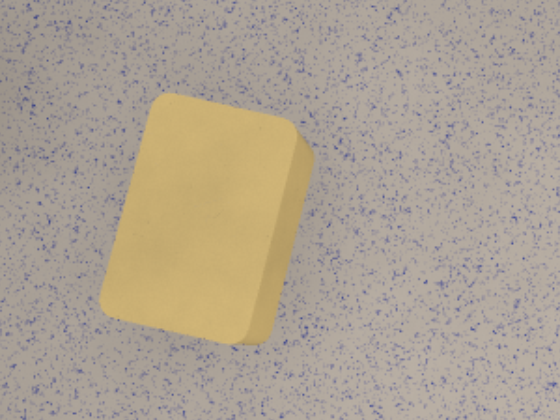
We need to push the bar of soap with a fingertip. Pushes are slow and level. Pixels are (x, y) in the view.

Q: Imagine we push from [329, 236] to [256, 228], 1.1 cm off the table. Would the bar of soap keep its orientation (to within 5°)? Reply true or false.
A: true
